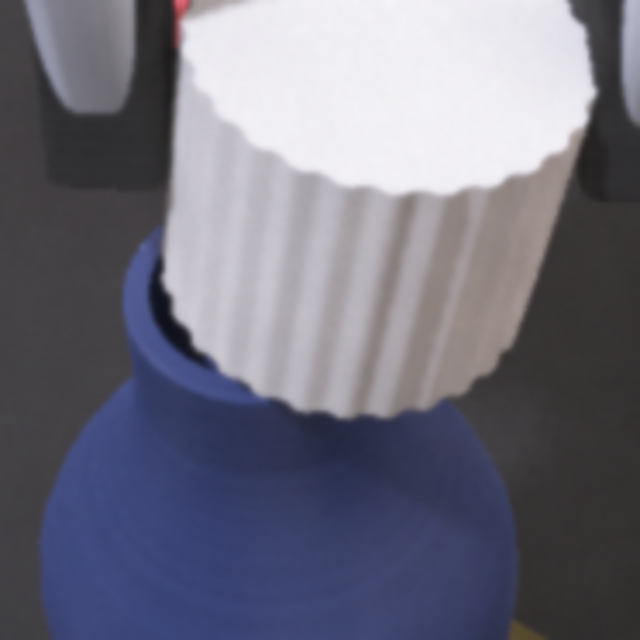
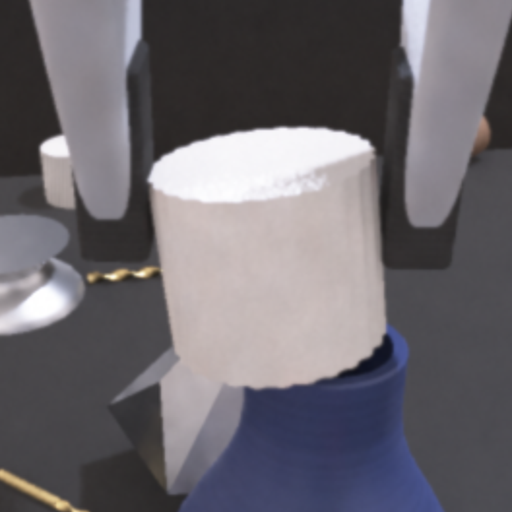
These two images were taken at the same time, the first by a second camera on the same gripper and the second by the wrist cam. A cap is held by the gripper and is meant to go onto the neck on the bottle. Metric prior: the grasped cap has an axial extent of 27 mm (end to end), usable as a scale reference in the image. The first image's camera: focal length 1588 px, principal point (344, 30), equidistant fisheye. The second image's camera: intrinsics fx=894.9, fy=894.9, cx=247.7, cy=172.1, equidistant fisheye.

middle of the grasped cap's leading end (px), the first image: (345, 269)
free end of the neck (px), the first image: (264, 287)
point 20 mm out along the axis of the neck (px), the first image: (256, 128)
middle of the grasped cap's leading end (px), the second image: (279, 331)
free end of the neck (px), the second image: (326, 343)
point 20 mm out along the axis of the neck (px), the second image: (333, 223)
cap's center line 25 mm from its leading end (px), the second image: (262, 177)
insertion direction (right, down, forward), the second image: [-0.01, 0.95, 0.32]
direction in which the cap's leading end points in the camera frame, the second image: [0.11, 0.94, 0.31]
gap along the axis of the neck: 2.2 mm
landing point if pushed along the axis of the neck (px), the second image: (279, 343)
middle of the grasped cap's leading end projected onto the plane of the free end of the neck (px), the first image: (345, 285)

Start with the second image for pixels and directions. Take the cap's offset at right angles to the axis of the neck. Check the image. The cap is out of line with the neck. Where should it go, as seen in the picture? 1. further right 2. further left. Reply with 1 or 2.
1

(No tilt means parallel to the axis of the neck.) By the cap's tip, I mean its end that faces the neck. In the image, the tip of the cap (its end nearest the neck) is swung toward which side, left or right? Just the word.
right

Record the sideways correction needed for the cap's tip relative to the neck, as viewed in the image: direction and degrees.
Left, 7°

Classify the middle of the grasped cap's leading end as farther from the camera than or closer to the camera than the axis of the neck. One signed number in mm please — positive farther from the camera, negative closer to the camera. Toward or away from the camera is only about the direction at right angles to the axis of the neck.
-0.9

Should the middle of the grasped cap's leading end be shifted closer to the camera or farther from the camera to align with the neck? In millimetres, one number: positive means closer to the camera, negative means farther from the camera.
-0.9
